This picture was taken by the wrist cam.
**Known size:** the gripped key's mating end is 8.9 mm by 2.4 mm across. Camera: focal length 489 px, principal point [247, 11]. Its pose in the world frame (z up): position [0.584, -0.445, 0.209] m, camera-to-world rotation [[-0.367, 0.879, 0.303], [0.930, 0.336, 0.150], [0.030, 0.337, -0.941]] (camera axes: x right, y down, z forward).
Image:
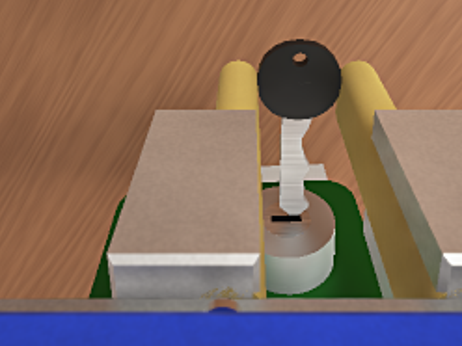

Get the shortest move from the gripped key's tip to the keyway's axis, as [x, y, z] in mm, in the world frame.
[0.9, -2.1, -0.7]

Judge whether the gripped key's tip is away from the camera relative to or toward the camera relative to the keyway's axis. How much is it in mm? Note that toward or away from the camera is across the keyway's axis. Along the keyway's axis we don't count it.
Toward, 0.4 mm

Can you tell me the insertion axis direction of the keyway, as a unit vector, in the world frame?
[0.92, 0.39, 0.00]

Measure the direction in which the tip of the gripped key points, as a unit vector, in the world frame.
[0.93, 0.37, 0.01]

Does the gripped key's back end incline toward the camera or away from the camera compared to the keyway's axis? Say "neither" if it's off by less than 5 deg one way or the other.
neither

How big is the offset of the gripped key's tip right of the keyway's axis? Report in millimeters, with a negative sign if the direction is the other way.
2.3

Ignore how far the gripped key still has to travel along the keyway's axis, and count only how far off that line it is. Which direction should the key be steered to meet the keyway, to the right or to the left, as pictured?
It should be steered to the left.

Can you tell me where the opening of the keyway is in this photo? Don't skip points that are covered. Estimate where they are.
[286, 218]

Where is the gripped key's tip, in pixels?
[293, 212]

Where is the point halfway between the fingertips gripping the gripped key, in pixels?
[296, 95]

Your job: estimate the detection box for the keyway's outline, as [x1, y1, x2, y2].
[270, 214, 301, 222]

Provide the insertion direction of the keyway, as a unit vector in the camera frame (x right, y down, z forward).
[0.02, 0.94, 0.34]

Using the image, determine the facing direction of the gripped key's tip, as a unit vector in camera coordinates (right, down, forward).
[0.00, 0.94, 0.33]

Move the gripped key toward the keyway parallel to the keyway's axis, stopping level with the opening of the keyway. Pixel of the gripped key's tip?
[293, 220]

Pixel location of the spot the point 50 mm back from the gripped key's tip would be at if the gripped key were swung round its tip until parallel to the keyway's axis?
[295, 62]
